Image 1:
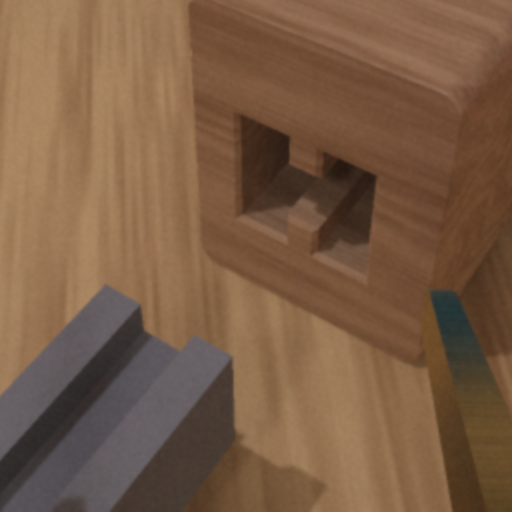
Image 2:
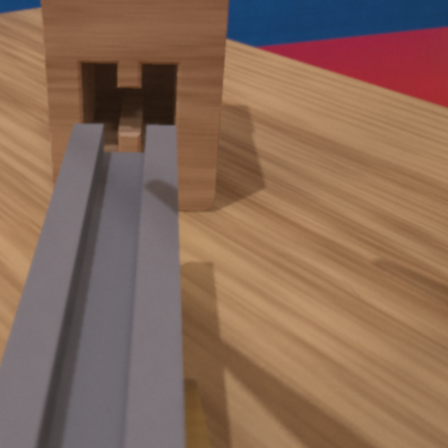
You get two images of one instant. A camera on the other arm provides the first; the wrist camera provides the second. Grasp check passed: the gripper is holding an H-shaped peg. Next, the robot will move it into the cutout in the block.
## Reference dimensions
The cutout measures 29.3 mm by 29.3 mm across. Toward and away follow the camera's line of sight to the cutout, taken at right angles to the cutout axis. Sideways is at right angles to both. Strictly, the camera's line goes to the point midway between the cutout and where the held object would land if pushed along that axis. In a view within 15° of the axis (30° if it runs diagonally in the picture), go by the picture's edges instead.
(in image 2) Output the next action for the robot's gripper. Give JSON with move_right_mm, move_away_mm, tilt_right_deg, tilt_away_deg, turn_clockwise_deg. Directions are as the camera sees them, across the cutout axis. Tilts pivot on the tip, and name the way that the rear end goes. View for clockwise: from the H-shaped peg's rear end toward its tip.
{"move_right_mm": -1.0, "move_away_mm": -0.3, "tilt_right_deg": 0, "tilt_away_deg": 0, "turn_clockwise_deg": 0}
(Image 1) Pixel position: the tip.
[171, 363]
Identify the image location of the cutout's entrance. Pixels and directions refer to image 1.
[301, 199]
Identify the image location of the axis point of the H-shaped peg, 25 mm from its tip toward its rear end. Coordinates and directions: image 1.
[77, 475]
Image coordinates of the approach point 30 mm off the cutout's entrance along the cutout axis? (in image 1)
[213, 304]
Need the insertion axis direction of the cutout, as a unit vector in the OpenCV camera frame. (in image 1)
[0.57, -0.59, 0.57]
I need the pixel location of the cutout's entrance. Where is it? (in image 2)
[129, 111]
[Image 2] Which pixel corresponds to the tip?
[125, 171]
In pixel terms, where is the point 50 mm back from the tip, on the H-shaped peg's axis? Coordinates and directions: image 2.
[112, 275]
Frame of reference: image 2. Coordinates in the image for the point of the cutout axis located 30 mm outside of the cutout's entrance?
[124, 149]
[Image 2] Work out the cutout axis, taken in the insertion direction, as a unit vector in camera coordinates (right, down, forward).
[0.02, -0.55, 0.83]
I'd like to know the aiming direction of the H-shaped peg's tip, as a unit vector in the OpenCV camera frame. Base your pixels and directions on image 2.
[0.02, -0.55, 0.83]
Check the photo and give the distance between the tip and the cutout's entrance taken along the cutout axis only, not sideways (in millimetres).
43.9 mm
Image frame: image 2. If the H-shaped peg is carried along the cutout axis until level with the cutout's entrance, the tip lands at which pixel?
[132, 112]
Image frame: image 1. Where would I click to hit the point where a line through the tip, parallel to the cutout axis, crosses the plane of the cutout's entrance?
[305, 202]
